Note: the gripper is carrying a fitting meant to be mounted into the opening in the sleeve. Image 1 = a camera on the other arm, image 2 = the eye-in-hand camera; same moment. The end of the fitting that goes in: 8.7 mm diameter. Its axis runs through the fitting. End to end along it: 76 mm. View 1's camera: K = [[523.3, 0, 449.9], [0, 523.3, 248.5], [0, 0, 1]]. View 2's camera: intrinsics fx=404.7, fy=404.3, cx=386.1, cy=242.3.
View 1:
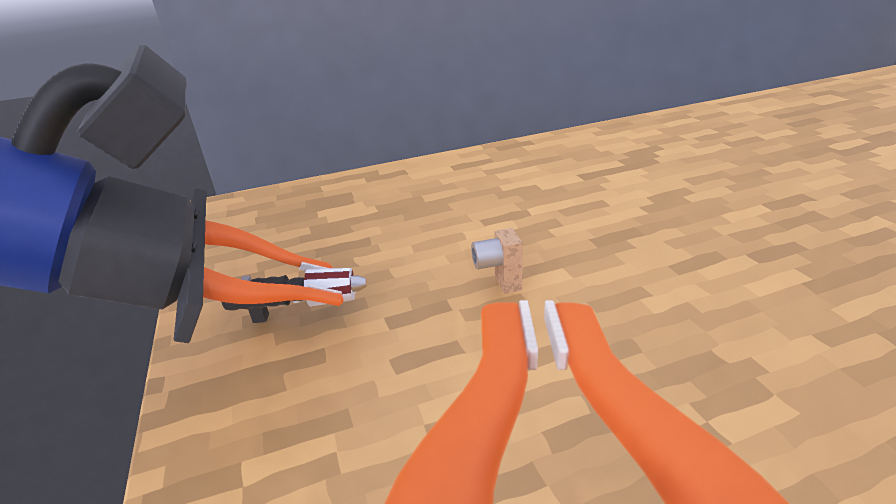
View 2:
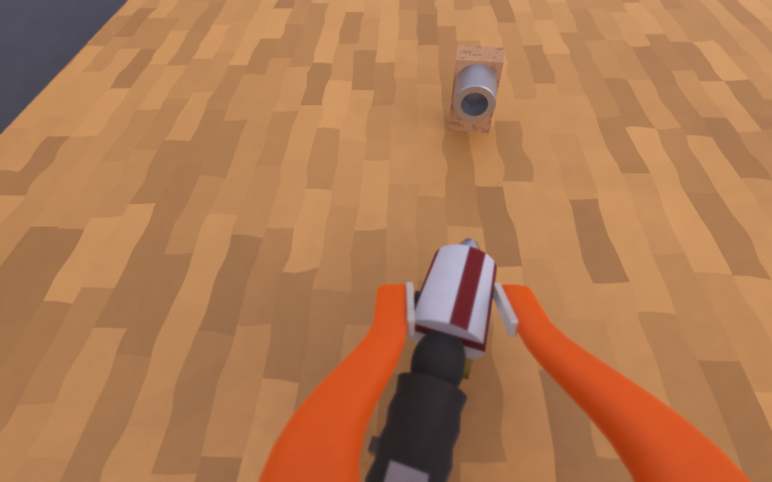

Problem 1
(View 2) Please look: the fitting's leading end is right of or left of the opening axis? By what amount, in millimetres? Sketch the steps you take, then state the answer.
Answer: Tip at (470, 243), opening at (474, 104)
Gap along the axis ≈ 61.5 mm
Pushed straight in, it lands at (478, 113)
Its miss has a component of 5.1 px right
Scale that way ≈ 2.73 px/mm
Offset = 5.1 / 2.73 = 1.9 mm
So: Right, 1.9 mm
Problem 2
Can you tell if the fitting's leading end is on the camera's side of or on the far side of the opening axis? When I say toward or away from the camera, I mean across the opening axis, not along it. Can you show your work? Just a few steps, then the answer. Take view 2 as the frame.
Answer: View 2: tip at (470, 243), opening at (474, 104)
View 1: tip at (366, 282), opening at (474, 255)
Let g be the gap along the axis, d the offset away from view 2's camera, and s the offset to the right in view 2
s ≈ 1.9 mm
In view 2 it looks 37.8 mm out along the axis: 0.56 g + 0.83 d - 0.01 s = 37.8
In view 1 it looks 60.3 mm out along the axis: 0.98 g + 0.1 d - 0.17 s = 60.3
Solving: g = 61.4 mm, d = 4.1 mm
So: Far side
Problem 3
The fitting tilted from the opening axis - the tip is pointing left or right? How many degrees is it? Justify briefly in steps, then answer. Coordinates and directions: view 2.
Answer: Tip at (470, 243)
50 mm back along its center line: (423, 418)
If it were straight, that would be at (458, 426)
The difference has a component of 35.3 px left
At about 4.65 px/mm, that's 35.3 / 4.65 = 7.6 mm
Its rear end leans asin(7.6 / 50) = 9° that way, so its tip points right
So: Right, 9°
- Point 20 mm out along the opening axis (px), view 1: (439, 261)
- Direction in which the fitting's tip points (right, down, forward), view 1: [1.00, -0.09, 0.02]
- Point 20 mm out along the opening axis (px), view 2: (471, 139)
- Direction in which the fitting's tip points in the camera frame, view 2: [0.32, -0.77, 0.55]
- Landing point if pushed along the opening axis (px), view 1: (475, 263)
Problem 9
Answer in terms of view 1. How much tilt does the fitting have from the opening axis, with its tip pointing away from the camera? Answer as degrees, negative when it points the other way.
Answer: -8
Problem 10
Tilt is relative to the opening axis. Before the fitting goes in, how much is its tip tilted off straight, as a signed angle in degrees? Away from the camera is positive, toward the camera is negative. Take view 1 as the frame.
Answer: -8°
